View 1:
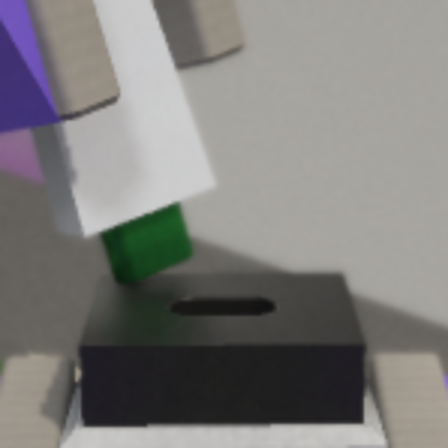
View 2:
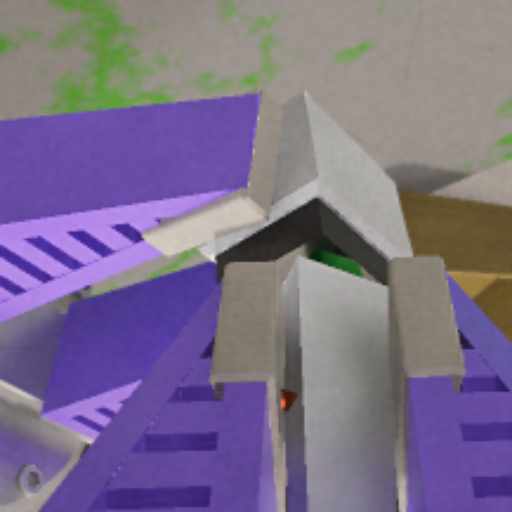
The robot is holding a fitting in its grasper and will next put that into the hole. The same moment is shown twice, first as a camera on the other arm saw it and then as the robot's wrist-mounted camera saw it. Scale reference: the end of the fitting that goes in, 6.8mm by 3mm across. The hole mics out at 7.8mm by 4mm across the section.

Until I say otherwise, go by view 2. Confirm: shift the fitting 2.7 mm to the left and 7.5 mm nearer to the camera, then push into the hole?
Not yet. That move goes the wrong way. Swing the fitting's tail end 5 degrees to the right and 15 degrees further from the camera, pivoting on its tip. Twist it 30 degrees clockwise, as seen from its tail end. Move the fitting 2.7 mm to the left and 7.5 mm further from the camera. Then push it straight in.
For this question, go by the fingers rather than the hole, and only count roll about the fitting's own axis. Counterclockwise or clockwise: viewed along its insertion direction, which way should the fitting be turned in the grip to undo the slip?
It should be turned counterclockwise in the grip.
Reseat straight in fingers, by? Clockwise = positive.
-25°
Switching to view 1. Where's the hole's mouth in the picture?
(222, 305)
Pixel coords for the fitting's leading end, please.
(155, 268)
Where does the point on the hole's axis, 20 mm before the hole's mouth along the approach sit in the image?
(220, 27)
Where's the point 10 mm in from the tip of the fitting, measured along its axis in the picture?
(117, 144)
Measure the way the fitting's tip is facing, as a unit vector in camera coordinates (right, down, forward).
[0.26, 0.93, 0.27]
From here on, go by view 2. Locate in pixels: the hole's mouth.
(316, 302)
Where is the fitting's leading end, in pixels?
(334, 265)
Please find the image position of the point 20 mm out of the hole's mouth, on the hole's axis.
(338, 449)
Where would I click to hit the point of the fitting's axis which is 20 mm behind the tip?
(338, 385)
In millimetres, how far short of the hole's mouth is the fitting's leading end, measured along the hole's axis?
0.9 mm
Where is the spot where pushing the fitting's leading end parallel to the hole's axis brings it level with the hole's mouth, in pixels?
(333, 259)
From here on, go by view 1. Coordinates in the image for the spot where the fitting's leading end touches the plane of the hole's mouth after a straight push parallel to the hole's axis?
(155, 279)
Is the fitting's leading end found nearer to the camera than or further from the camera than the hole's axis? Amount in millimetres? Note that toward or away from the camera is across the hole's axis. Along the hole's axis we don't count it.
6.2 mm further
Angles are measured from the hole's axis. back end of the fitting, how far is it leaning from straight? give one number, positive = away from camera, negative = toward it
+4°
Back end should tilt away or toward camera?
toward
